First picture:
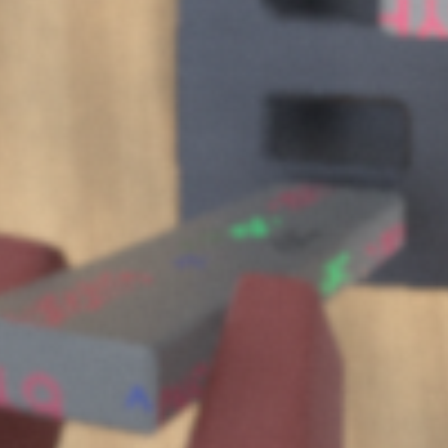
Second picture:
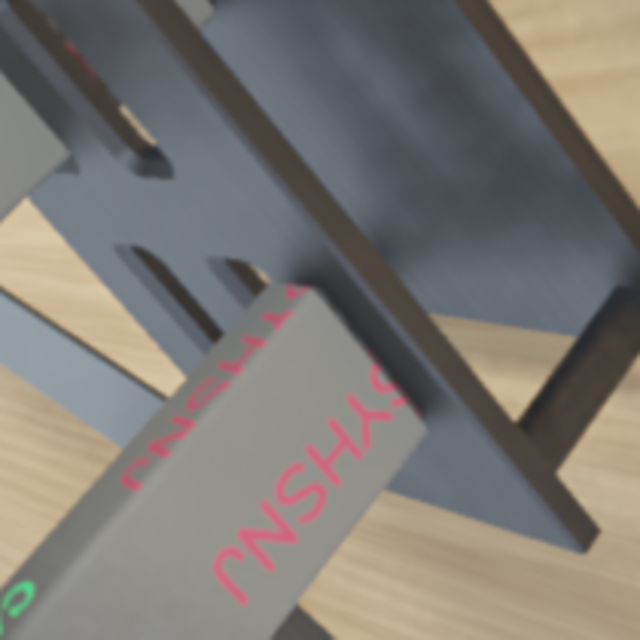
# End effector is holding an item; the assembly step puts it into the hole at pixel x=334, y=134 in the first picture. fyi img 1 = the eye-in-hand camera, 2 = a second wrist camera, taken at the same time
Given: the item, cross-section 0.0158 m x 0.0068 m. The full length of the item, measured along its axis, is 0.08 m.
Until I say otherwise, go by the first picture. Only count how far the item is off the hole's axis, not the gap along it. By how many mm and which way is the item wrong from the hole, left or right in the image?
0.8 mm right

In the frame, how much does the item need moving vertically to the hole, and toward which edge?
10.0 mm, toward the top edge

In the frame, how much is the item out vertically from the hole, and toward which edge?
10.0 mm, toward the bottom edge
